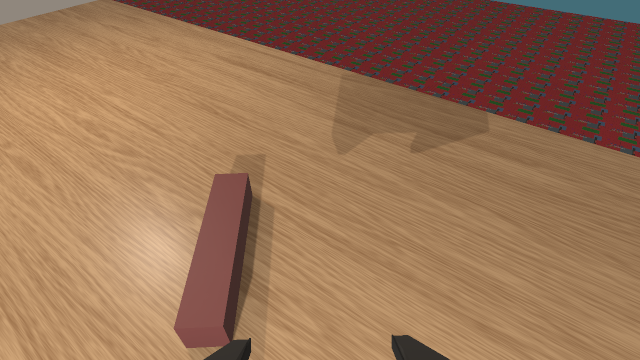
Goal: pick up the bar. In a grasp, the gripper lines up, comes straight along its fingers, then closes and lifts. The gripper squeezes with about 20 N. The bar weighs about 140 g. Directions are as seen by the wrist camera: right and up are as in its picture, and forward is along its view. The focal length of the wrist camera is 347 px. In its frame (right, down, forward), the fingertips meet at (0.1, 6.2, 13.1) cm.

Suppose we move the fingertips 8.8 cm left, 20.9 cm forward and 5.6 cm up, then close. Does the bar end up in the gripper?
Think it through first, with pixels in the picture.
Open fingertips: (204, 186) and (258, 185)
Their height above the table: 2.6 cm
Way in: clear.
The fingers overlap it by 1.2 cm from their tips.
Width at the pads: 3.2 cm
Once gripped, the pads press on it head-on.
Weight: about 140 g
Center of mass: (222, 246)
The pads can hold that.
Answer: Yes.
